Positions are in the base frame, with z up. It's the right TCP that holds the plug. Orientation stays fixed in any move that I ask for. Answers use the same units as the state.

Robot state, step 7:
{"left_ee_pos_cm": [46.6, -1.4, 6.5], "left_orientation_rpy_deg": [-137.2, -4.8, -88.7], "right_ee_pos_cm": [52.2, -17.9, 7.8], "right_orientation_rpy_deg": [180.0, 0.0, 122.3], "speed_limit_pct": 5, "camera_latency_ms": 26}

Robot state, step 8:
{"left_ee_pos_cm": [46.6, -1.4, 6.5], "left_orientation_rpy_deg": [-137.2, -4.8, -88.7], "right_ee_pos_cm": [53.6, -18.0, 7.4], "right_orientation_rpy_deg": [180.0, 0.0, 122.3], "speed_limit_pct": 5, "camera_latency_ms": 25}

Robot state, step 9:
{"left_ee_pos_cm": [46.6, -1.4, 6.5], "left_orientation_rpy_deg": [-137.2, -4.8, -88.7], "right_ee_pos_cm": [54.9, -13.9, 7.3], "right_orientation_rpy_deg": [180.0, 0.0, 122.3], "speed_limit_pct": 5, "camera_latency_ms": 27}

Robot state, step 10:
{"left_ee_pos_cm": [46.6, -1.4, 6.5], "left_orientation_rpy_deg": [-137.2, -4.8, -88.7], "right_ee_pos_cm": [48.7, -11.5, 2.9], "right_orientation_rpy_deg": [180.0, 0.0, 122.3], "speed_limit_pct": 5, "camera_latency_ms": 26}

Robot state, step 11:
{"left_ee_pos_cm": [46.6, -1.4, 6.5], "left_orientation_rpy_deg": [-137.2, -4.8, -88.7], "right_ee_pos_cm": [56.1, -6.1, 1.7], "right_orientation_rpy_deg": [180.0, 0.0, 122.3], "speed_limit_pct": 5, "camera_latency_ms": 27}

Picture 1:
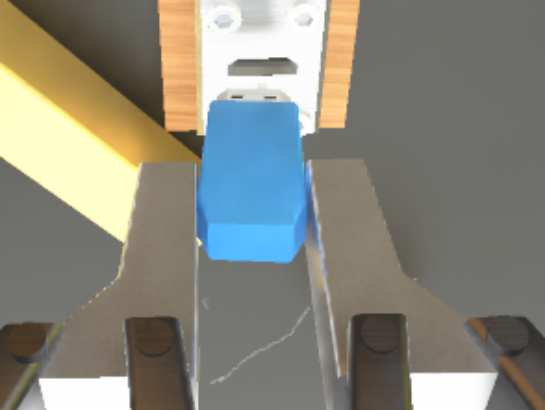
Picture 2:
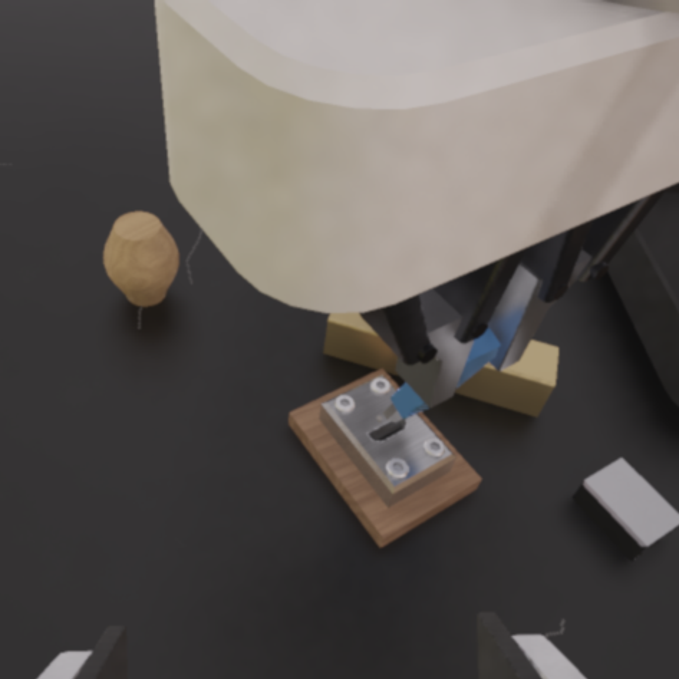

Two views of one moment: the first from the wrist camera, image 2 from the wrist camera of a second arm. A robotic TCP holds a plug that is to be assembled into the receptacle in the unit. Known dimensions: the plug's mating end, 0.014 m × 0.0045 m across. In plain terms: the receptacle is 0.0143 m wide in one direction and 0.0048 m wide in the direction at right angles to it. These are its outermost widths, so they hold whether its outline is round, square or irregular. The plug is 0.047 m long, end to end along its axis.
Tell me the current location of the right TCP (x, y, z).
[56.1, -6.1, 1.7]

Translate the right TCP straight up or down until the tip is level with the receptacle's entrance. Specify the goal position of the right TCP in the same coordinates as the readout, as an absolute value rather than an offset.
[56.1, -6.1, 0.7]

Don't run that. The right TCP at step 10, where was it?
[48.7, -11.5, 2.9]
